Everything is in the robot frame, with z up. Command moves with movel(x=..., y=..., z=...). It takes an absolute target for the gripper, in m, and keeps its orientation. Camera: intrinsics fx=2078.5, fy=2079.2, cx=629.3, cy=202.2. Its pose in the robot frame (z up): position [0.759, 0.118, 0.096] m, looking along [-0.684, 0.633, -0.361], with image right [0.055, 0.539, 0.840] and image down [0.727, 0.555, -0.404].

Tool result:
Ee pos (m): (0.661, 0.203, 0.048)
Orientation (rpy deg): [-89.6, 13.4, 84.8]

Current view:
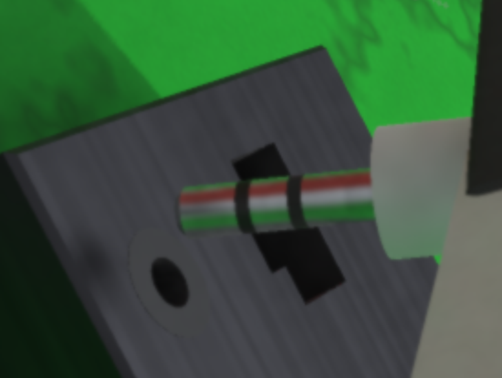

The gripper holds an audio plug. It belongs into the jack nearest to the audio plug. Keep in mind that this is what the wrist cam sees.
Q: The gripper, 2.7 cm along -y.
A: movel(x=0.661, y=0.176, z=0.048)
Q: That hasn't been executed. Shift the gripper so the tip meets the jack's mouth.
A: movel(x=0.662, y=0.207, z=0.044)
